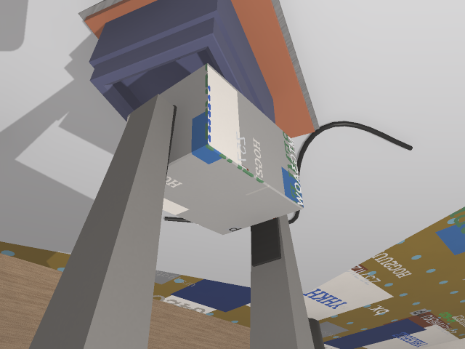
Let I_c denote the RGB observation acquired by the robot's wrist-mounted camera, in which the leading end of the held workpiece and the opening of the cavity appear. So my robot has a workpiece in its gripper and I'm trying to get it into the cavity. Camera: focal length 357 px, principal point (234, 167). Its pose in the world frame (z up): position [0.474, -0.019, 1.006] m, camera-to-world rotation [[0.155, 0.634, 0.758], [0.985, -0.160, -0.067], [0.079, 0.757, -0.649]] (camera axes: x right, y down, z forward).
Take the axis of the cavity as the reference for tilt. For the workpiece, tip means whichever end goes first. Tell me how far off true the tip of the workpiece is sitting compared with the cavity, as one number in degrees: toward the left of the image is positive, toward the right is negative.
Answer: 3°
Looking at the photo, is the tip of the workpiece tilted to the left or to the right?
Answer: To the left.
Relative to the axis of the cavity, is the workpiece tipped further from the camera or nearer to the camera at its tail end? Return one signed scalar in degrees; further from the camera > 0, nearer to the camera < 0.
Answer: 7
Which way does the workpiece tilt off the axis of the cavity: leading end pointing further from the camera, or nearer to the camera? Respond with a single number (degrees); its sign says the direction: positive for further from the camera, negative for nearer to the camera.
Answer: -7
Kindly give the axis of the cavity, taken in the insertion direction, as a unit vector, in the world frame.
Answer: [-0.02, 0.08, -1.00]
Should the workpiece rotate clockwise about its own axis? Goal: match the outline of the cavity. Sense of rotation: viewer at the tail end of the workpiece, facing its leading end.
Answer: Yes
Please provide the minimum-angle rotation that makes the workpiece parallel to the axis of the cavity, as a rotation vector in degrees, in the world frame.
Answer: [1, -7, -1]
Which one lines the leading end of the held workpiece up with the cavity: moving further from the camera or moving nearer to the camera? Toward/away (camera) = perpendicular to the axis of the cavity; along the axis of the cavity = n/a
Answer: Further
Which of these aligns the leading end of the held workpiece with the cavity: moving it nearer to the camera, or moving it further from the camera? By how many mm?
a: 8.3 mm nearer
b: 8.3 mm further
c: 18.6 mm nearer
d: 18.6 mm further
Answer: b
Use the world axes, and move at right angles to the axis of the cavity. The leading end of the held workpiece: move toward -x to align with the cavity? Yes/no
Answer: No
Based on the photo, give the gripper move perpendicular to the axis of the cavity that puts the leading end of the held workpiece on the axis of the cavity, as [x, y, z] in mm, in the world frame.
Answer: [5.1, -11.9, -1.1]
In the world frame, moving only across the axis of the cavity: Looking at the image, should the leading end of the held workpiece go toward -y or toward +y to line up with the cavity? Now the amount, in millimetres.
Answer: 11.9 mm -y
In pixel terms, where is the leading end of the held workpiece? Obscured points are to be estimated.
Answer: (215, 127)
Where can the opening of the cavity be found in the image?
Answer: (191, 121)
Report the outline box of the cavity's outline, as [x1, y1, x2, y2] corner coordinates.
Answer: [110, 52, 258, 170]
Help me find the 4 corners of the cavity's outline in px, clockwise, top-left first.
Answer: (110, 87), (205, 52), (258, 149), (181, 170)
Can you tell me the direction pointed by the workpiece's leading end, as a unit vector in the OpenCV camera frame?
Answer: [-0.04, -0.85, 0.53]
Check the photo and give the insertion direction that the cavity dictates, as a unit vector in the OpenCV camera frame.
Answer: [0.00, -0.78, 0.63]
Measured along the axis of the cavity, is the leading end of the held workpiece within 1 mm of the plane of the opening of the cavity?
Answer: No
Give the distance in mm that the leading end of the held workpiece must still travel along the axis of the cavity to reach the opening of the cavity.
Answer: 10.6 mm
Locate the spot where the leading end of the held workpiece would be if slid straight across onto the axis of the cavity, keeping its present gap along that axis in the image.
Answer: (189, 139)
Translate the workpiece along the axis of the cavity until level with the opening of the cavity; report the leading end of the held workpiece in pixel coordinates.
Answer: (216, 109)
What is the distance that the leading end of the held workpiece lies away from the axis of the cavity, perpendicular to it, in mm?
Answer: 13.0
